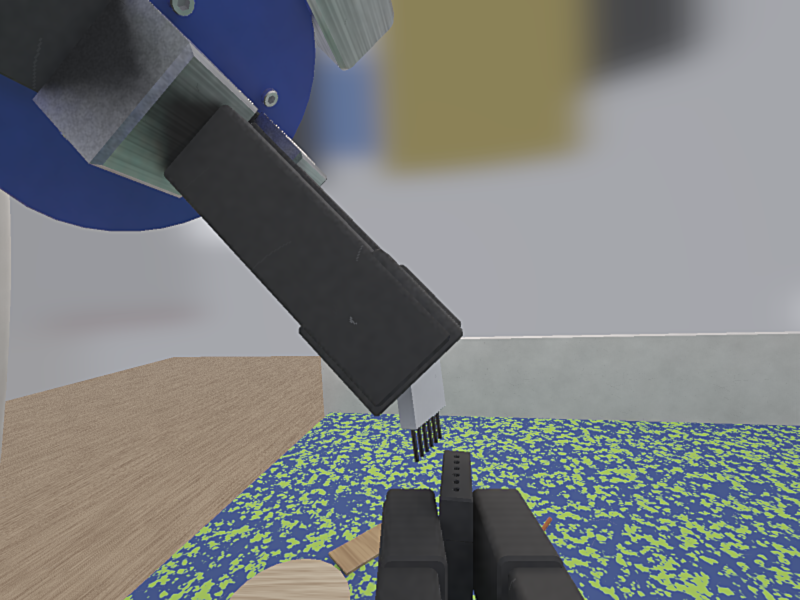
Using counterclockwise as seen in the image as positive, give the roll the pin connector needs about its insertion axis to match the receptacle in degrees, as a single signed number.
18
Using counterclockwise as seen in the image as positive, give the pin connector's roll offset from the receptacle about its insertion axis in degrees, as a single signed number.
-18
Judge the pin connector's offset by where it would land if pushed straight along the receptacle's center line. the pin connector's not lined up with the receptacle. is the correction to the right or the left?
to the right
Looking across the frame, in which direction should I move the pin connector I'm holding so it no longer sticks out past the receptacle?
To the right.
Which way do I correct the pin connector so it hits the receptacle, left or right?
right
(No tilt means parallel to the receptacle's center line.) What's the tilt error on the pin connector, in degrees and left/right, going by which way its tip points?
7° right
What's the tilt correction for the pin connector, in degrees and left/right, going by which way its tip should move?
7° left
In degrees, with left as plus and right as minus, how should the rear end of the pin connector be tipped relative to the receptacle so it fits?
-7°
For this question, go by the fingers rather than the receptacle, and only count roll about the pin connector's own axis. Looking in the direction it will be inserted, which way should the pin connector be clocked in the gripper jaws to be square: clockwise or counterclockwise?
Counterclockwise
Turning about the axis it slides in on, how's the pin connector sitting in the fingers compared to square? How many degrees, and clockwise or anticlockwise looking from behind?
19 degrees clockwise
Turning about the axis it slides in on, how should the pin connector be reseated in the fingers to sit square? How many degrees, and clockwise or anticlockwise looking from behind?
19 degrees anticlockwise
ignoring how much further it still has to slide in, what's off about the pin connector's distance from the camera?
it's too far
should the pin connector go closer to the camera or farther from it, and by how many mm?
closer to the camera, 3.5 mm
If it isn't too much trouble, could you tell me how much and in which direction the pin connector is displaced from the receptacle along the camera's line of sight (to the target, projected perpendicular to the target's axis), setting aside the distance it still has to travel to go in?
3.5 mm away from the camera
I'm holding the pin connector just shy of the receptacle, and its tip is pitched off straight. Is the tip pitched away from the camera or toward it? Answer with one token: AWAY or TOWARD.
TOWARD
